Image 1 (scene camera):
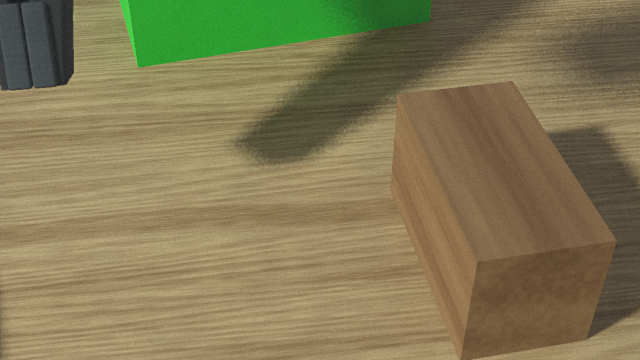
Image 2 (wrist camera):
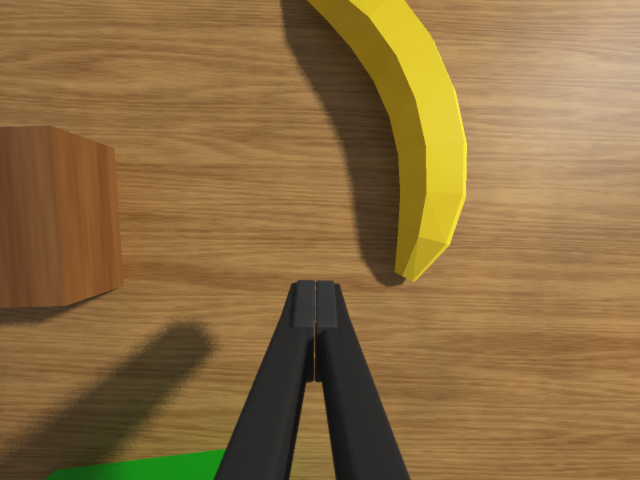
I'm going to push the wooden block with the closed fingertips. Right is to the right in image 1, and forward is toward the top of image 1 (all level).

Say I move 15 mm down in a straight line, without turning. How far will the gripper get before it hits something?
All the way
